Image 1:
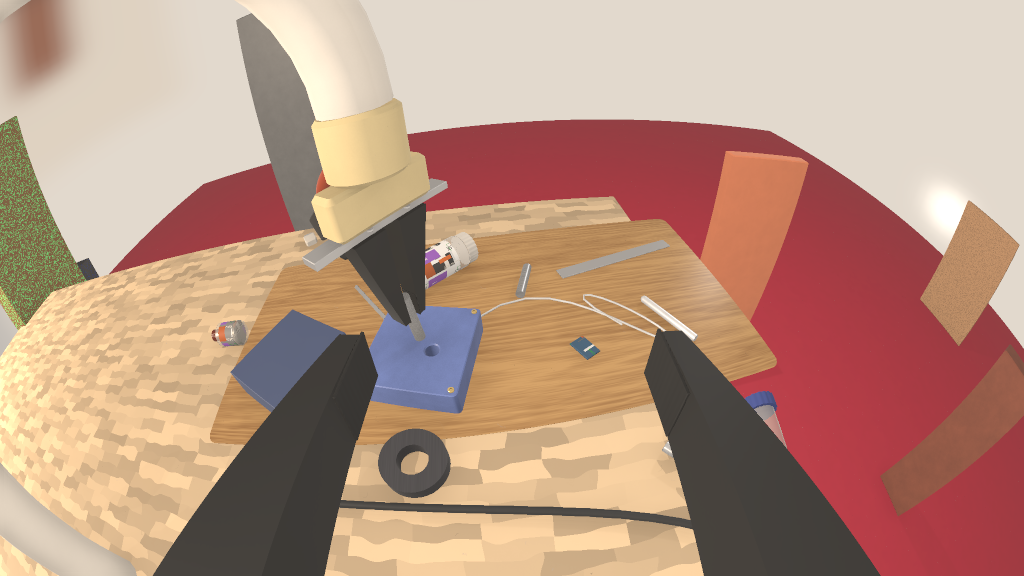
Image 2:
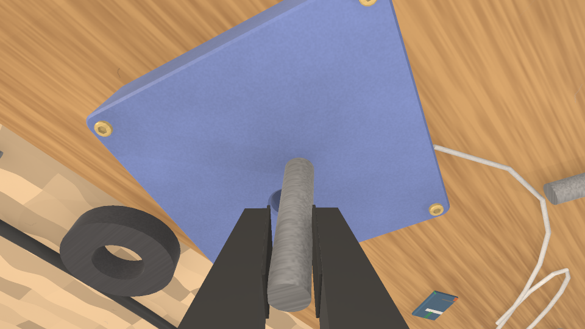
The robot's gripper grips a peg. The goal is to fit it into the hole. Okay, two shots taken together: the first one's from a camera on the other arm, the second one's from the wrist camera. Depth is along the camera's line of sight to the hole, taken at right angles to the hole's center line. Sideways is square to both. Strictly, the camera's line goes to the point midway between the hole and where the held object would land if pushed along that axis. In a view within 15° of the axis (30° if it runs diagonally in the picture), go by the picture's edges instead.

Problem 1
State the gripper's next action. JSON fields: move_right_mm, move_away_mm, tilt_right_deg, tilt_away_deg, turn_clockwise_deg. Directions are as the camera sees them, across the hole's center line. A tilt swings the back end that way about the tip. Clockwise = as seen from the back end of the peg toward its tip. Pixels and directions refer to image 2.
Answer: {"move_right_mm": -4.5, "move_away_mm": 17.4, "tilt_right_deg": 4, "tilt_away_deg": 0, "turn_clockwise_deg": 0}
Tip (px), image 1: (420,336)
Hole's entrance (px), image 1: (432,349)
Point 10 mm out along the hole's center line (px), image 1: (429,342)
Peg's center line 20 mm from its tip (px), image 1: (413,321)
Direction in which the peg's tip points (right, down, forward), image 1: [0.10, 0.73, 0.68]
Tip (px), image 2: (299,169)
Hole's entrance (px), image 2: (287,203)
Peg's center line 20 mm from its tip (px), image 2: (296,208)
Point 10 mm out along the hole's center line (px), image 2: (287,222)
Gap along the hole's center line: 2.9 mm
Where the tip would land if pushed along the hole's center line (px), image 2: (299,165)
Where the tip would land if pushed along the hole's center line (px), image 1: (420,339)
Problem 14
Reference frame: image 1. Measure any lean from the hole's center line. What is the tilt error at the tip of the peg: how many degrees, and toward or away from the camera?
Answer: 2° away from the camera
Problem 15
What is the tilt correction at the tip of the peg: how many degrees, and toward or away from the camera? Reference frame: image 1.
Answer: 2° toward the camera
